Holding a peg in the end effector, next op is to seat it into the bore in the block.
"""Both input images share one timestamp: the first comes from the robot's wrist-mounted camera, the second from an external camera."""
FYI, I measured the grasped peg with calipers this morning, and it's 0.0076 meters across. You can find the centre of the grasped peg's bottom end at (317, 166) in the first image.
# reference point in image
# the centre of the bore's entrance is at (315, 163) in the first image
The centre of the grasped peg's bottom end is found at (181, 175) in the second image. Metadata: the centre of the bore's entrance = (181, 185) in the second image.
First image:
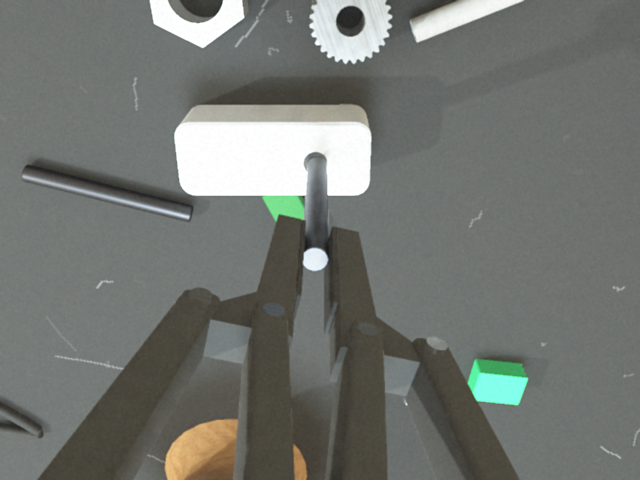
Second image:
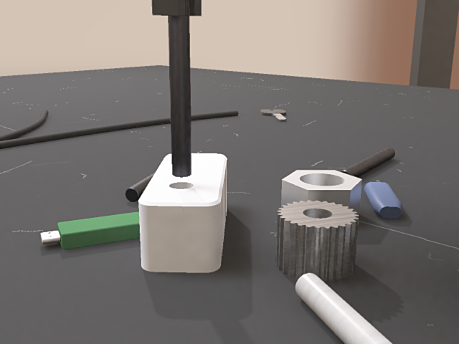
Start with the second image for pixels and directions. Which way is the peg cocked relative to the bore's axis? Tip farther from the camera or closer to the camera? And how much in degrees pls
0 deg
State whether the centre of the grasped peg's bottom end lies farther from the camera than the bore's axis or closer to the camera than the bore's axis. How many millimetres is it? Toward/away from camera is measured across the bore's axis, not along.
1 mm closer
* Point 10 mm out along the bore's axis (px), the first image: (315, 173)
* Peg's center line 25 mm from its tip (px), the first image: (316, 192)
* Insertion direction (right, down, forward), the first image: [0.01, -0.46, 0.89]
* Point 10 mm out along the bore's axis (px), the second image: (180, 160)
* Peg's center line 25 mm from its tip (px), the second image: (180, 109)
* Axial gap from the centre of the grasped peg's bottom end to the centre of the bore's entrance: 4 mm
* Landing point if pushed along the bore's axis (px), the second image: (182, 186)
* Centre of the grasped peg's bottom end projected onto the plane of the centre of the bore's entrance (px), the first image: (317, 162)
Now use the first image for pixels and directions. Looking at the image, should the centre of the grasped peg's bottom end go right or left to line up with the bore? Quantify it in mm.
1 mm left
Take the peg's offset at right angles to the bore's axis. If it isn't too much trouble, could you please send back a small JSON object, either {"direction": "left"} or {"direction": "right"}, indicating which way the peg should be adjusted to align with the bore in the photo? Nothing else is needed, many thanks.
{"direction": "left"}
